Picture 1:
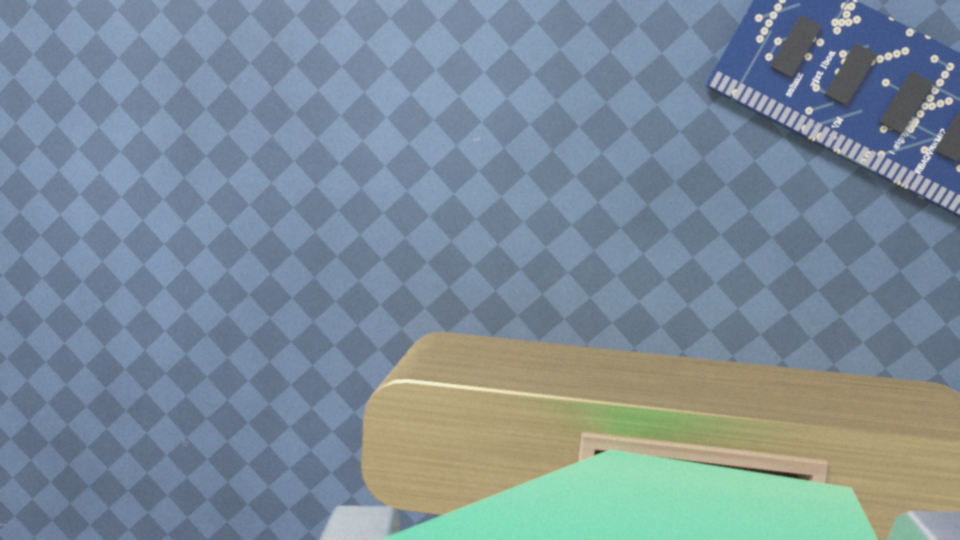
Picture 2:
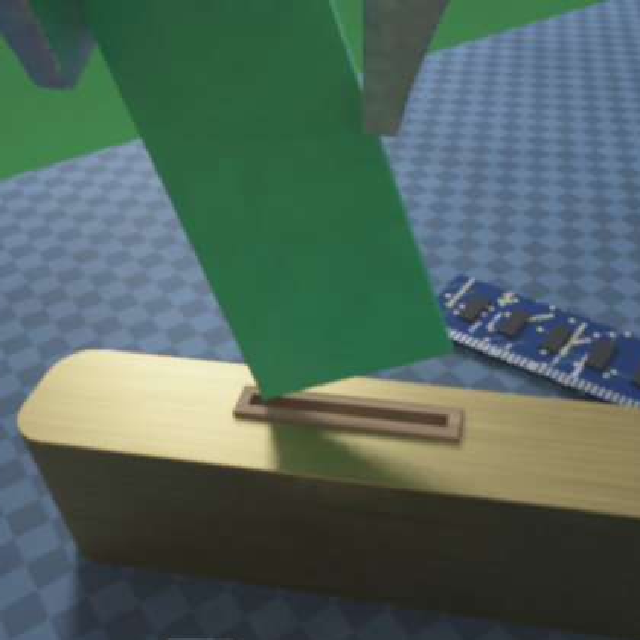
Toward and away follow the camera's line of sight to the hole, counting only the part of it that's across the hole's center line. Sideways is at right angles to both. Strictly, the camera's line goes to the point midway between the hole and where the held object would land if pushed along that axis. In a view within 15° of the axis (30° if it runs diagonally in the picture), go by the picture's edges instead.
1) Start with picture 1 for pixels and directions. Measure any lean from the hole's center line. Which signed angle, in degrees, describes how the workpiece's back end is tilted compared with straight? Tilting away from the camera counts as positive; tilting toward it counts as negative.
-24°
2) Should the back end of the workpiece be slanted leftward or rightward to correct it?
It should be slanted rightward.
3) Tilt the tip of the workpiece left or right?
Left
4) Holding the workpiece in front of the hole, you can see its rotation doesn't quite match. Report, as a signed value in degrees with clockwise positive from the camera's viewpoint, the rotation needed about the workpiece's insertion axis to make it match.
+3 degrees
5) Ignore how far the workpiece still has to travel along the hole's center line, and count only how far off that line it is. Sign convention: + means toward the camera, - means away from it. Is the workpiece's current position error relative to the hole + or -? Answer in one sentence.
The error is +.
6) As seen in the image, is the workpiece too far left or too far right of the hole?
Too far right
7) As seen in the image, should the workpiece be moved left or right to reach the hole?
Left
